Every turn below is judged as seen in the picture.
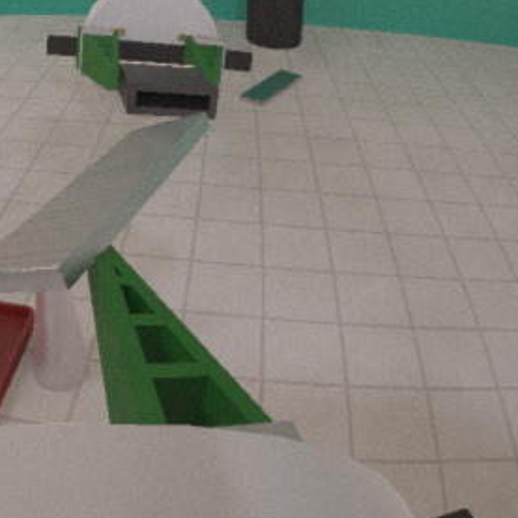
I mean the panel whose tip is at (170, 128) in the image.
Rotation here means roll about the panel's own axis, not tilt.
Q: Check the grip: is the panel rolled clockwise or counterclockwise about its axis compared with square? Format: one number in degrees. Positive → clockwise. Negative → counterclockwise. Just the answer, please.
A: -29
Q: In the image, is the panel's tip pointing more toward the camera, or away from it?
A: Away
